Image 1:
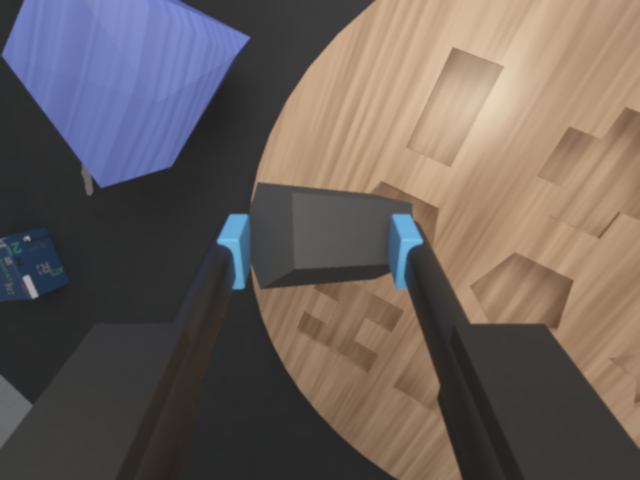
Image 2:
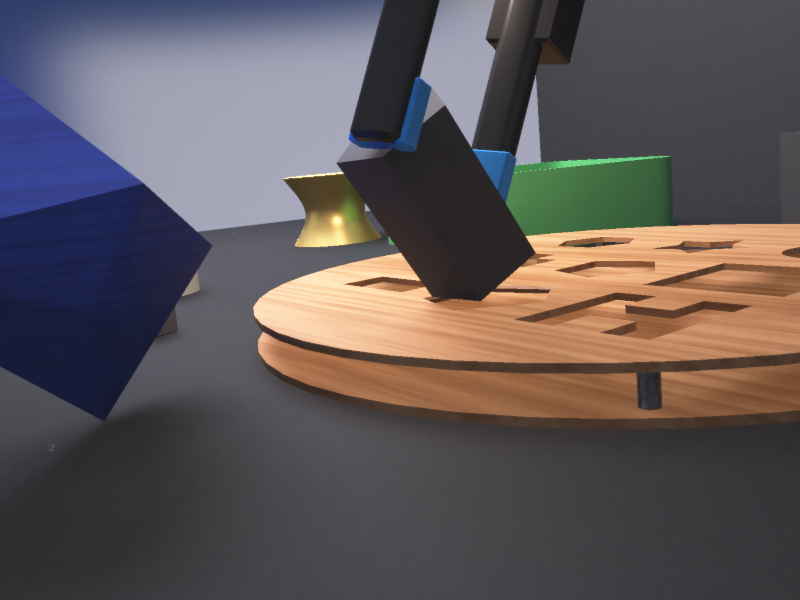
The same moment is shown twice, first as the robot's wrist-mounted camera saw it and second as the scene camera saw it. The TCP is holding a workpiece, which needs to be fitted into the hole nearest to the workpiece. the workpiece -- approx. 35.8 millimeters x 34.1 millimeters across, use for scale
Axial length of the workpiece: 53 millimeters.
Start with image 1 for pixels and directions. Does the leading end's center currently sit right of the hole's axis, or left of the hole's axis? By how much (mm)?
Left, 0.9 mm
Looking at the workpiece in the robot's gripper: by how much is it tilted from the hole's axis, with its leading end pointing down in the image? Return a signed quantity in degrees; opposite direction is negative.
12
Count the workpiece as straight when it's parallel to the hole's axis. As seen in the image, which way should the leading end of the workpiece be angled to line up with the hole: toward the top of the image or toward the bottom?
top
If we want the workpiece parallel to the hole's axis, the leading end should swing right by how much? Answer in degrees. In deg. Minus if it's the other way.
-32
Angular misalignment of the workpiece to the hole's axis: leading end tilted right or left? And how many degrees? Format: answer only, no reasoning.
Right, 32°
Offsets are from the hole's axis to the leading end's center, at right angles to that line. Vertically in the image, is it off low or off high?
High
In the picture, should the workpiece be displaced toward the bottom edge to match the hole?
Yes
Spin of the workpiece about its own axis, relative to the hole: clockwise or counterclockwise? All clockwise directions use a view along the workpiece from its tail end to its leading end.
Counterclockwise
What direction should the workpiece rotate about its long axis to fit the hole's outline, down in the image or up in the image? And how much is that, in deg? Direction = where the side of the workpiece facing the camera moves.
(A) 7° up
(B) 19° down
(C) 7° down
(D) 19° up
B
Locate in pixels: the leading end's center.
(383, 235)
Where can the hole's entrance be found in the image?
(390, 231)
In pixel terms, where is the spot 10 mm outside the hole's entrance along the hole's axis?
(385, 238)
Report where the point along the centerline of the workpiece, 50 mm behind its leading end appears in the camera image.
(276, 234)
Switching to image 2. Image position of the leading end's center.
(483, 264)
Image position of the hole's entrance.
(490, 295)
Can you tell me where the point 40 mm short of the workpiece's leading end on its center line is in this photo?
(416, 162)
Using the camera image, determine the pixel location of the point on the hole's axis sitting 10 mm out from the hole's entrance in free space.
(488, 264)
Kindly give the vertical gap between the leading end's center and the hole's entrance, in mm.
10.0 mm
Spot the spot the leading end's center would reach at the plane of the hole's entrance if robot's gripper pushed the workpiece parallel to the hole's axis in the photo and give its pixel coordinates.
(485, 296)
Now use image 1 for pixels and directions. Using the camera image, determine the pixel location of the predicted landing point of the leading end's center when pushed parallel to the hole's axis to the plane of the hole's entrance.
(389, 228)
